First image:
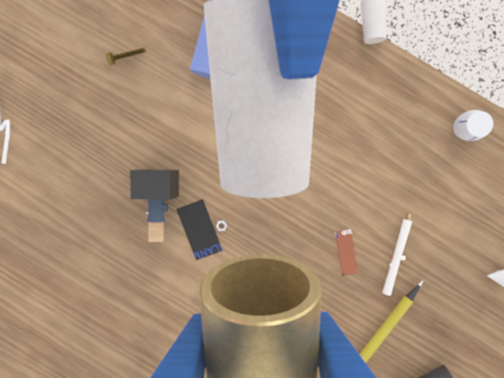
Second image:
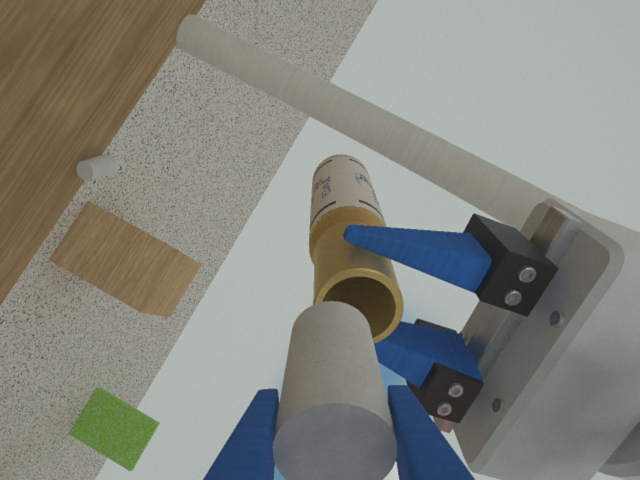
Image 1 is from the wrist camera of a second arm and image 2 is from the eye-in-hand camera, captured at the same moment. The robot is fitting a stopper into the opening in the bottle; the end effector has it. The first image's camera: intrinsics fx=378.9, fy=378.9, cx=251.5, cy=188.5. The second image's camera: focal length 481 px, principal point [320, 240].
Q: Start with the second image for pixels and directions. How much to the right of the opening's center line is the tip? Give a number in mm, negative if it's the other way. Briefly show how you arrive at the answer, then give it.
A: Tip at [330, 335], opening at [358, 309]
Gap along the axis ≈ 19.6 mm
Pushed straight in, it lands at [329, 295]
Its miss has a component of 27.5 px left
Scale that way ≈ 3.56 px/mm
Offset = 27.5 / 3.56 = 7.7 mm
Answer: -7.7
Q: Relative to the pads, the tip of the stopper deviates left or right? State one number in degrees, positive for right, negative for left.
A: 0
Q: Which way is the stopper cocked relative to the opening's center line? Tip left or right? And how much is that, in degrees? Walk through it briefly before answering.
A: Tip at [330, 335]
30 mm back along its center line: [334, 429]
If it were straight, that would be at [334, 429]
The difference has a component of 0.0 px left
At about 5.43 px/mm, that's 0.0 / 5.43 = 0.0 mm
Its tail end leans asin(0.0 / 30) = 0° that way
Answer: 0°
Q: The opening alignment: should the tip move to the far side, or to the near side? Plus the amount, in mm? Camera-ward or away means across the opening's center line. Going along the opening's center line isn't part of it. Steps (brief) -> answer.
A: The second image: tip at [330, 335], opening at [358, 309]
The first image: tip at [264, 182], opening at [260, 283]
Let g be the gap along the axis, d the offset away from the second image's camera, and s the offset to the right in the second image
s ≈ -7.7 mm
In the second image it looks 5.3 mm out along the axis: 0.52 g + 0.85 d + 0.05 s = 5.3
In the first image it looks 21.5 mm out along the axis: 0.83 g - 0.25 d - 0.5 s = 21.5
Solving: g = 19.7 mm, d = -5.3 mm
Answer: far side, 5.3 mm
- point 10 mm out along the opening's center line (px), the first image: [259, 241]
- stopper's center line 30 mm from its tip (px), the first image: [262, 34]
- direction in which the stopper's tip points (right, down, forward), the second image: [0.00, -0.39, 0.92]
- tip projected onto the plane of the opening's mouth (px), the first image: [265, 260]
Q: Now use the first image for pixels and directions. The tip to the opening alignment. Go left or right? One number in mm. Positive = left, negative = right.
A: +1.3
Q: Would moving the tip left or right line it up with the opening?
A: left
